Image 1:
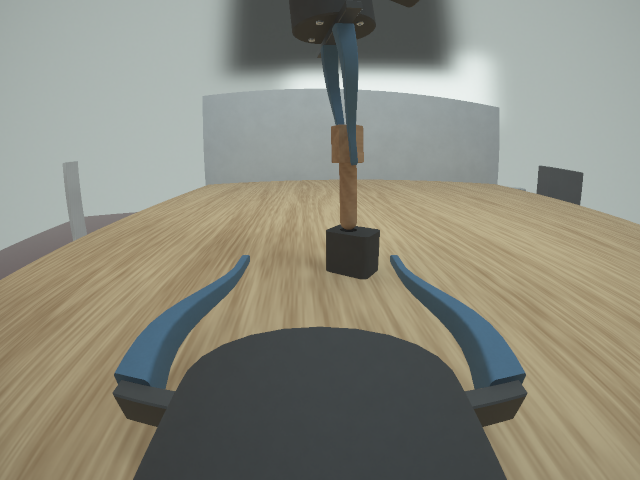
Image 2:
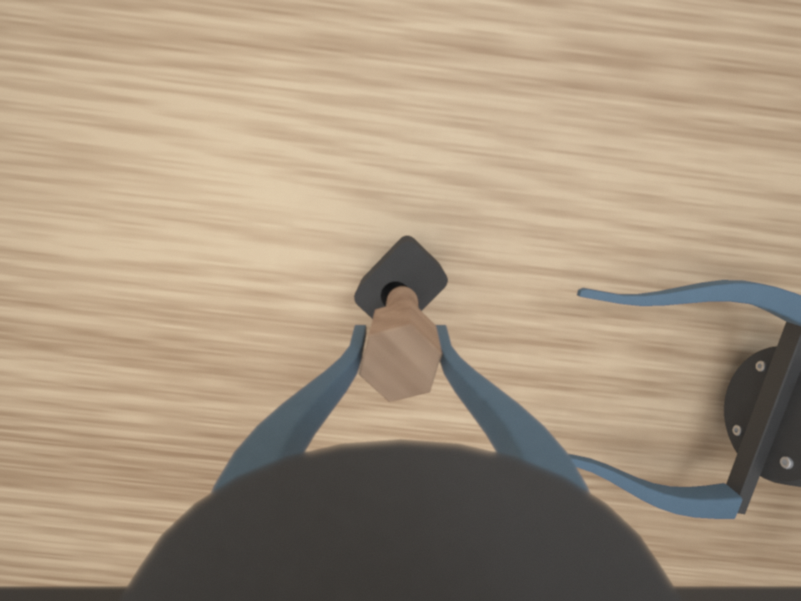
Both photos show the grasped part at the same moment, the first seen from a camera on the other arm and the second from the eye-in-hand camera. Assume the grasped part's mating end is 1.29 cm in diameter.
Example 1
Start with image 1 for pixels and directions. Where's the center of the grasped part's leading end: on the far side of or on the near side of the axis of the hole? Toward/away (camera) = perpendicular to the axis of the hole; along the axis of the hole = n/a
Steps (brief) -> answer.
Image 1: tip at (348,229), hole at (348,229)
Image 2: tip at (402,298), hole at (395,296)
Let g be the gap along the axis, d the offset away from image 1's camera, and s the offset to the right in image 1
s ≈ 0.1 mm
In image 1 it looks 0.3 mm out along the axis: 0.97 g + 0.25 d = 0.3
In image 2 it looks 3.1 mm across the axis (right is positive): -0.97 d + 0.23 s = 3.1
Solving: g = 1.1 mm, d = -3.2 mm
Final answer: near side
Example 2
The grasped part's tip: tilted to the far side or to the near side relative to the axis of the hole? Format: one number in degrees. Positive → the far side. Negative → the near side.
-1
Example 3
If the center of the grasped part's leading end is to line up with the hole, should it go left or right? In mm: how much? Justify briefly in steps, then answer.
Tip at (348,229), hole at (348,229)
Gap along the axis ≈ 1.2 mm
Pushed straight in, it lands at (348,230)
Its miss has a component of 0.1 px right
Scale that way ≈ 1.31 px/mm
Offset = 0.1 / 1.31 = 0.1 mm
Final answer: 0.1 mm left
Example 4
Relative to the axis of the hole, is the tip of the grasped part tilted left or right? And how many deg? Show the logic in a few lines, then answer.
Tip at (348,229)
50 mm back along its center line: (347,162)
If it were straight, that would be at (349,162)
The difference has a component of 1.3 px left
At about 1.37 px/mm, that's 1.3 / 1.37 = 0.9 mm
Its rear end leans asin(0.9 / 50) = 1° that way, so its tip points right
Final answer: 1° right
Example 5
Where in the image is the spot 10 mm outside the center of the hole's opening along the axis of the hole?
(348,217)
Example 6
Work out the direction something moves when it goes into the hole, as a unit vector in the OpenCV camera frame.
[0.01, 0.96, 0.29]
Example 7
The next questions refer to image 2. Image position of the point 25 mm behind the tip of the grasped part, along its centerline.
(401,313)
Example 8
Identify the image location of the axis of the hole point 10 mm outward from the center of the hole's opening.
(395,301)
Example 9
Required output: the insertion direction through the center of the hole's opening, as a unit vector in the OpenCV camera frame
[0.00, -0.22, 0.98]
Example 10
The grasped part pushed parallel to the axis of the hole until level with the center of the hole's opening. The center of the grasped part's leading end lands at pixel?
(402,297)
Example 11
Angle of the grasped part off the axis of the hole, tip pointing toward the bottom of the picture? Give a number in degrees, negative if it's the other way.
-1
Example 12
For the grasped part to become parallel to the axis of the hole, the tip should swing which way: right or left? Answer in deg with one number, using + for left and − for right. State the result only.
1
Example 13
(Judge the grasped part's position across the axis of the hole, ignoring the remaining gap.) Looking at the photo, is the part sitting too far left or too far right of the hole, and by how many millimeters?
Too far right, 3.0 mm
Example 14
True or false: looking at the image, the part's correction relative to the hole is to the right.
False
